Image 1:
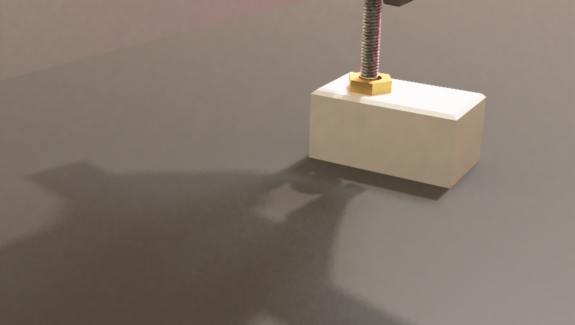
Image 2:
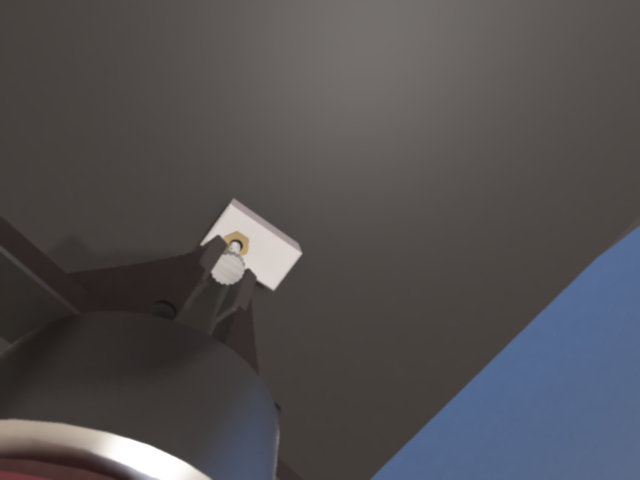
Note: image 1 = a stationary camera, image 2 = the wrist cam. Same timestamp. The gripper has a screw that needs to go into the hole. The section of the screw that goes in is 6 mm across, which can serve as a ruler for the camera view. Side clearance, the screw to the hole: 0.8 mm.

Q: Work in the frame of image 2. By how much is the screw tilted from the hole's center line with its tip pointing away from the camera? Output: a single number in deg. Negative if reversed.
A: 0

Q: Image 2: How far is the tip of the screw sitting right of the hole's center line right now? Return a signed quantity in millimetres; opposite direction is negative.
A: -0.4

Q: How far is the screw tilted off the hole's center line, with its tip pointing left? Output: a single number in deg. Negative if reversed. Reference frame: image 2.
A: 0

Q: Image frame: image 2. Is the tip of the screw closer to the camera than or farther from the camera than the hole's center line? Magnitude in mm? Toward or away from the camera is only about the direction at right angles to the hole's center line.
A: farther, 0.6 mm

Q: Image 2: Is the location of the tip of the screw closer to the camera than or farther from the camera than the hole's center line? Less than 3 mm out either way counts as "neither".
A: neither
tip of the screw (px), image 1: (368, 77)
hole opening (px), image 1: (370, 77)
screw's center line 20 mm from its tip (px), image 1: (372, 16)
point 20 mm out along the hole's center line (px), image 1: (373, 16)
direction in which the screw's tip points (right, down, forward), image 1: [-0.02, 0.93, 0.37]
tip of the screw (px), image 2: (234, 246)
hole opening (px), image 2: (235, 245)
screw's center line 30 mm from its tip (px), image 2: (229, 265)
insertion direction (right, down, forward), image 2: [-0.17, -0.26, 0.95]
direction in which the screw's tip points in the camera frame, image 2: [-0.17, -0.26, 0.95]
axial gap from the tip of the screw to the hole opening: 0.1 mm
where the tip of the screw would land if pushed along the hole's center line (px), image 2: (234, 246)
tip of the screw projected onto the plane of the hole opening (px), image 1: (368, 77)
